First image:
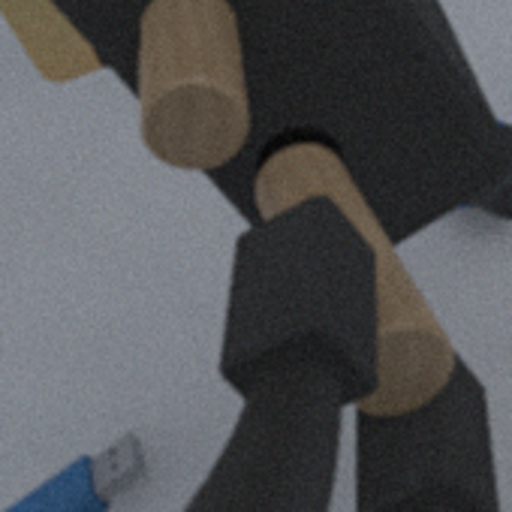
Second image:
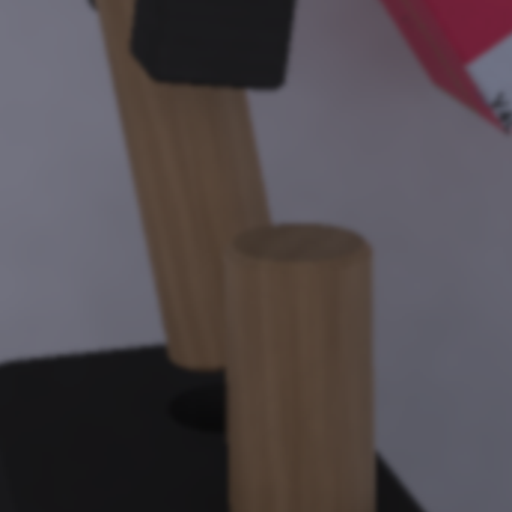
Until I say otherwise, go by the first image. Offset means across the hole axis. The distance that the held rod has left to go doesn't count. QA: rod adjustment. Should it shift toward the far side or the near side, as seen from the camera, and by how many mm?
Far side, 1 mm
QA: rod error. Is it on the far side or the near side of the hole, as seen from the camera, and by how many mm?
Near side, 1 mm
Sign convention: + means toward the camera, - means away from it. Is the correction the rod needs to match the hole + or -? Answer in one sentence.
The correction is -.
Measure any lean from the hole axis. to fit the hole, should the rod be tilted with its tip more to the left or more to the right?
right
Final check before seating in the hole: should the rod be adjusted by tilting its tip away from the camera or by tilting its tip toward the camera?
It should be adjusted by tilting its tip 2° toward the camera.
